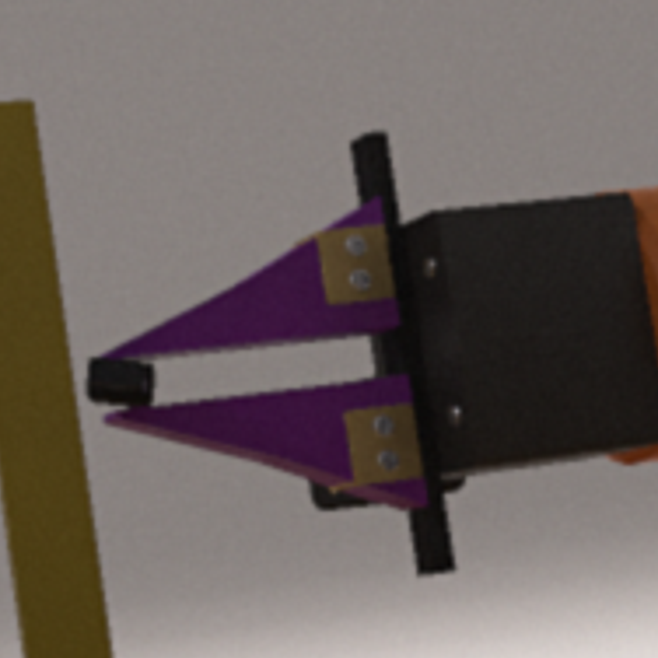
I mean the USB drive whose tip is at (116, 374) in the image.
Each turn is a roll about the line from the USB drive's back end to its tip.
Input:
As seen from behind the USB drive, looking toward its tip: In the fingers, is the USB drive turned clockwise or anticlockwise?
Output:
anticlockwise
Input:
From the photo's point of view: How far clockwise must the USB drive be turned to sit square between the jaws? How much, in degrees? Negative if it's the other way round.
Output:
-15
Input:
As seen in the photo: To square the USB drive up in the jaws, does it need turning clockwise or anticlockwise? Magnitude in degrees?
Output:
15° anticlockwise
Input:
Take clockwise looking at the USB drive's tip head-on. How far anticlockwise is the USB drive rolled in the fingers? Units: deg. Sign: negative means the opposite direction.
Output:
-15
